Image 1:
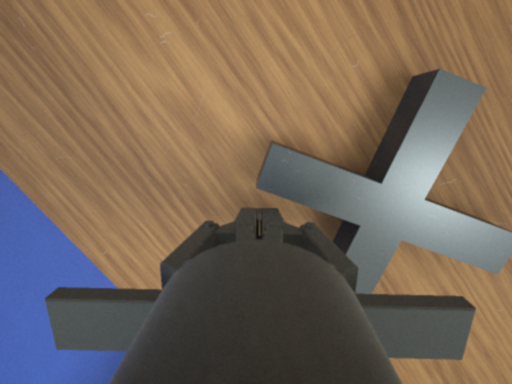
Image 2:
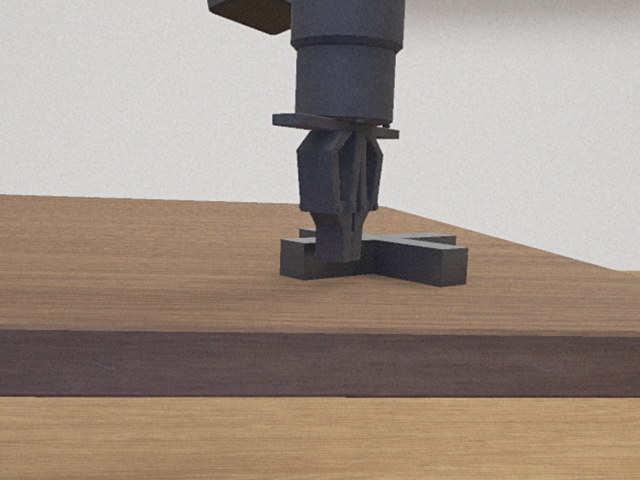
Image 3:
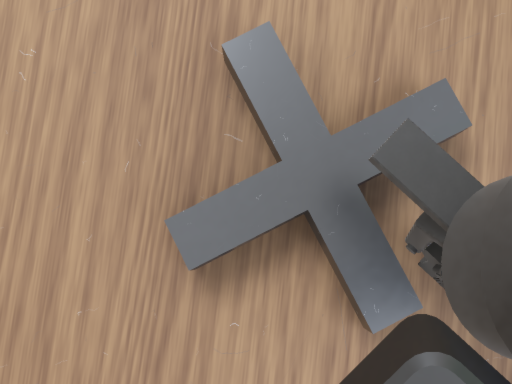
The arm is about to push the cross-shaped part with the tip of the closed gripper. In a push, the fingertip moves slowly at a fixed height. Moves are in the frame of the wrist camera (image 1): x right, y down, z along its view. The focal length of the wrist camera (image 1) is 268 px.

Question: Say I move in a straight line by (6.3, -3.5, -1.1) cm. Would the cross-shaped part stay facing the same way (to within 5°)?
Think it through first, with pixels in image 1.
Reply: The push goes from (259, 223) to (383, 157).
In image 1, it goes mostly right.
The center of mass is at (382, 206).
The push's line passes above the center of mass.
Pushing right, above the center of mass, turns it clockwise.
Answer: No

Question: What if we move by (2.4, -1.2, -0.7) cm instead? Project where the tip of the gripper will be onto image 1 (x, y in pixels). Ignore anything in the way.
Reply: (305, 201)

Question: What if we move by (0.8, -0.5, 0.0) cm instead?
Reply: (274, 215)
